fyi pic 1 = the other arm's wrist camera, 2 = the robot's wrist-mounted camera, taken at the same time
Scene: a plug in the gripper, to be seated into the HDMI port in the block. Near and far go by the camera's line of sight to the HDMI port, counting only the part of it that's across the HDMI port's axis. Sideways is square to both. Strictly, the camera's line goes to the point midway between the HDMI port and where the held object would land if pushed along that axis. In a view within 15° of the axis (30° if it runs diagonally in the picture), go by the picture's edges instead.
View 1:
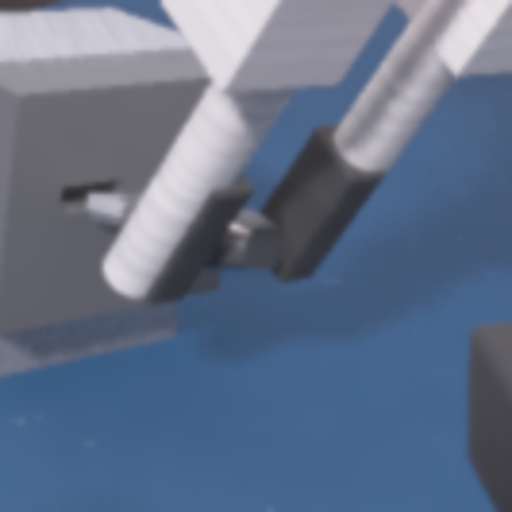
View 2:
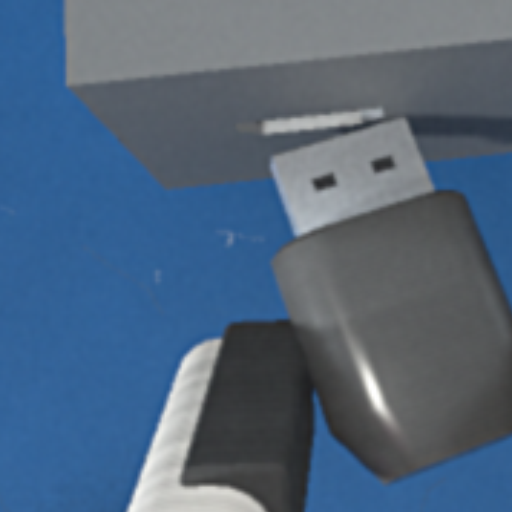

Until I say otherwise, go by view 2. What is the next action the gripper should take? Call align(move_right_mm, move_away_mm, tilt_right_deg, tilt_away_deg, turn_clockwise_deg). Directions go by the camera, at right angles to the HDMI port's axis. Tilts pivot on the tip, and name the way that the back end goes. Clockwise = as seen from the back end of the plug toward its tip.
align(-2.3, -1.3, -15, 5, -13)
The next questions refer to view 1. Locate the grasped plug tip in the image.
[107, 206]
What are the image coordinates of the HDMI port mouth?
[92, 196]
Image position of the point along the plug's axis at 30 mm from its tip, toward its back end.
[252, 245]
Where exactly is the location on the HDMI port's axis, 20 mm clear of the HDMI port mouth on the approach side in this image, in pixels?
[165, 234]
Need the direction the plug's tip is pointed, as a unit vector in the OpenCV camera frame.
[-0.80, -0.14, 0.59]
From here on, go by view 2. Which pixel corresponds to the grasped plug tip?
[336, 142]
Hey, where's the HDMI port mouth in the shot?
[310, 122]
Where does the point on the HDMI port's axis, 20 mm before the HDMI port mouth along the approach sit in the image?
[328, 325]
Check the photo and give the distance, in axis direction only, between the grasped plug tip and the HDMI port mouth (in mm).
2.0 mm
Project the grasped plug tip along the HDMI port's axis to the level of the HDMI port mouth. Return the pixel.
[334, 123]
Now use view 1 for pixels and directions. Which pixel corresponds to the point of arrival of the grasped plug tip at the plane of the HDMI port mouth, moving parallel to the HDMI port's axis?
[100, 202]
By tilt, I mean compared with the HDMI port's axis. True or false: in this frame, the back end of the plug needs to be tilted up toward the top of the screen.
False
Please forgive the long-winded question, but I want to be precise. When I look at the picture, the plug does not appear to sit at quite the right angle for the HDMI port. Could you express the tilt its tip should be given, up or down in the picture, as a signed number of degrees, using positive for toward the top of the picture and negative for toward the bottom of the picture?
+10°
